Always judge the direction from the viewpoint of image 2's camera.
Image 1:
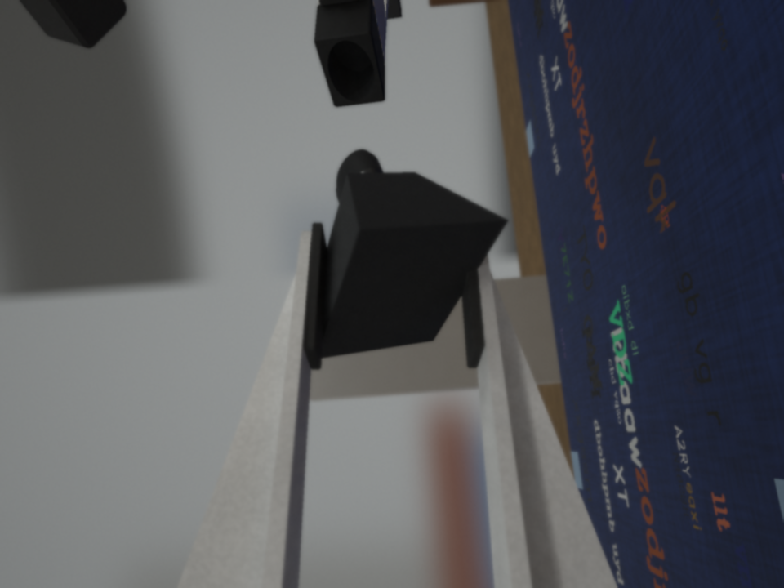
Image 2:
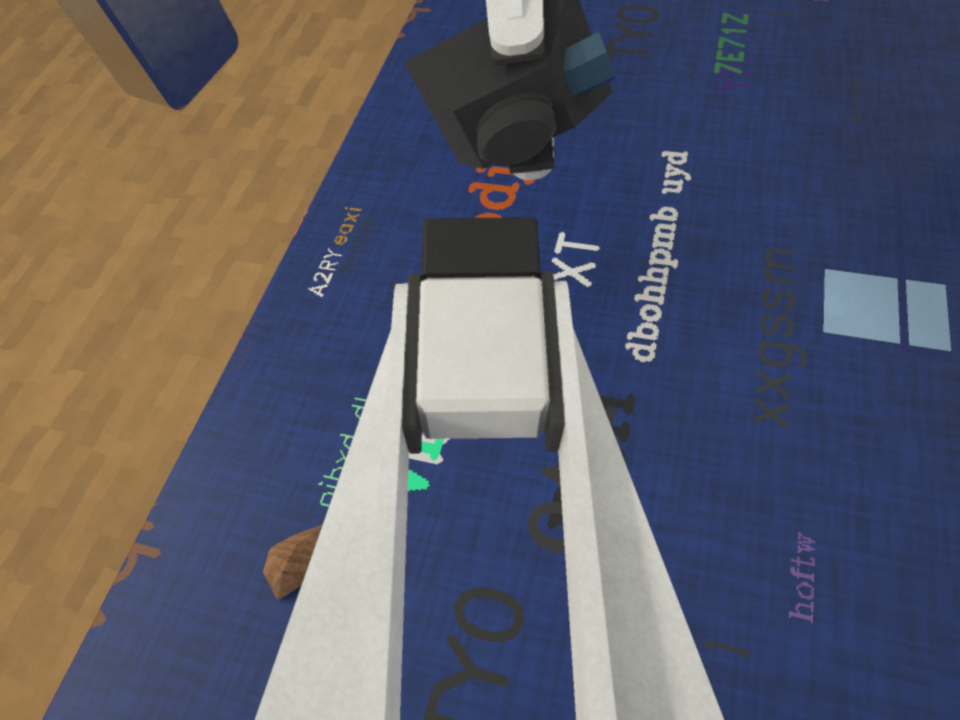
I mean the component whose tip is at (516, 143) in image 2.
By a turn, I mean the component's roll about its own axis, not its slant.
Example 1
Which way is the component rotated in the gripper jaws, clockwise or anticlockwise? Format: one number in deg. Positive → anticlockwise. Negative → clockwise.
17
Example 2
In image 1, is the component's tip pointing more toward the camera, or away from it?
Away
